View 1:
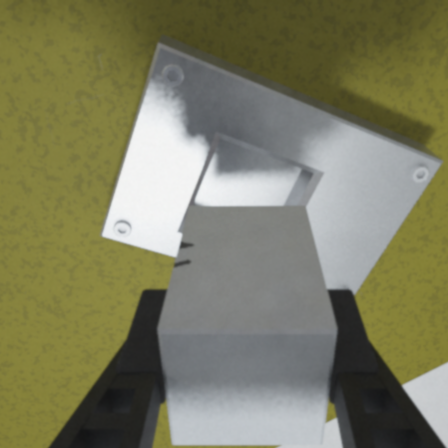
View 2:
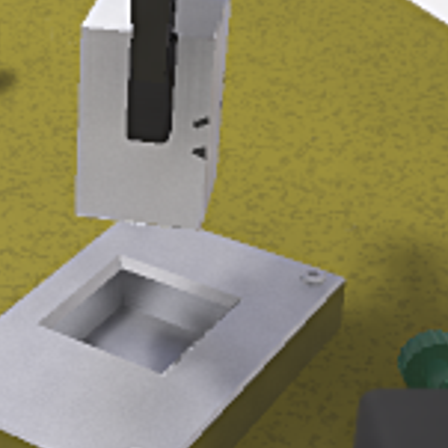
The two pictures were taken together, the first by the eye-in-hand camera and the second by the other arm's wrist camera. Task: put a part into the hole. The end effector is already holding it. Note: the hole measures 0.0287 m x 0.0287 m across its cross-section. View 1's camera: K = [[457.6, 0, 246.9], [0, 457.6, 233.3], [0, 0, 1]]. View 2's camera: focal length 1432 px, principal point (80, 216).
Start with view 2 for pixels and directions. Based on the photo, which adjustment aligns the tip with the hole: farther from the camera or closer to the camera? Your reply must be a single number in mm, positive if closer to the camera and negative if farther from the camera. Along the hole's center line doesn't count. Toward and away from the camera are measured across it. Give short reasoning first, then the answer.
View 2: tip at (147, 197), hole at (140, 311)
View 1: tip at (247, 253), hole at (249, 202)
Let g be the gap along the axis, d the offset away from view 2's camera, and s the offset to the right in view 2
s ≈ 1.4 mm
In view 2 it looks 23.9 mm out along the axis: 0.81 g + 0.58 d = 23.9
In view 1 it looks -2.8 mm across the axis (right is positive): -1.0 d + 0.01 s = -2.8
Solving: g = 27.5 mm, d = 2.8 mm
So: +2.8
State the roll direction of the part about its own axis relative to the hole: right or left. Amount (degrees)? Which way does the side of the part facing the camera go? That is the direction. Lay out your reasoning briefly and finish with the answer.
Across its tip, its midline runs from (90, 190) to (205, 204)
Matched to the hole, that would run from (99, 181) to (198, 213)
So it's rolled about 23° right
So: 23° right
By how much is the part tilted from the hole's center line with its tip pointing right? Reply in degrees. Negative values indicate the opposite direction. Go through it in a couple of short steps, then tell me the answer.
Tip at (147, 197)
10 mm back along its center line: (150, 154)
If it were straight, that would be at (147, 156)
The difference has a component of 2.4 px right
At about 4.83 px/mm, that's 2.4 / 4.83 = 0.5 mm
Its tail end leans asin(0.5 / 10) = 3° that way, so its tip points left
So: -3
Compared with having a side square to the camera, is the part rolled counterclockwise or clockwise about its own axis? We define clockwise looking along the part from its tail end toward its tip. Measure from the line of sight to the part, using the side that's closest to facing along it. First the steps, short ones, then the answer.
Across its tip, its midline runs from (90, 190) to (205, 204)
Square to the camera, that would run from (89, 194) to (206, 200)
So it's rolled about 8° clockwise
So: clockwise
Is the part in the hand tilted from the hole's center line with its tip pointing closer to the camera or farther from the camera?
closer
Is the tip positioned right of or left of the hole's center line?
right
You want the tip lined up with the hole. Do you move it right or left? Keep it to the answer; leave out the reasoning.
left
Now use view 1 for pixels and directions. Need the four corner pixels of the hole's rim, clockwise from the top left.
(220, 141), (315, 176), (273, 255), (185, 228)
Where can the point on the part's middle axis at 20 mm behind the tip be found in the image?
(247, 307)
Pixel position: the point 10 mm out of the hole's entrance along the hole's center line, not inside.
(252, 220)
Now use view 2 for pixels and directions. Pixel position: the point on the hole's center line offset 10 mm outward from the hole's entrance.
(140, 273)
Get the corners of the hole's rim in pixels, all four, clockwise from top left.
(49, 322), (122, 260), (230, 300), (161, 367)
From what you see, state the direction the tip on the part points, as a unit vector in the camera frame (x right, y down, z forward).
[-0.03, 0.89, 0.46]
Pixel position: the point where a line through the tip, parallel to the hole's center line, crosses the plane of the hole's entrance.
(147, 303)
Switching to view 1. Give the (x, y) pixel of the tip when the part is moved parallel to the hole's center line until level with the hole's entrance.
(238, 200)
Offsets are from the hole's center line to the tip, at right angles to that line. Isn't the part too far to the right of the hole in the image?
No
